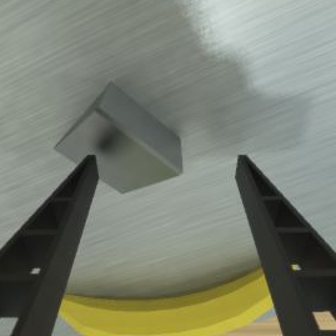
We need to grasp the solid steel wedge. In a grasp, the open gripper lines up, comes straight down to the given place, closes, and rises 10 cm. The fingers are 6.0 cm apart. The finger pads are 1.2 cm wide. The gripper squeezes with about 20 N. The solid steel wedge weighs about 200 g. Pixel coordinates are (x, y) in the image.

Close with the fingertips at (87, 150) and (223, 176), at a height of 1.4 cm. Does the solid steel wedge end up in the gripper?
No
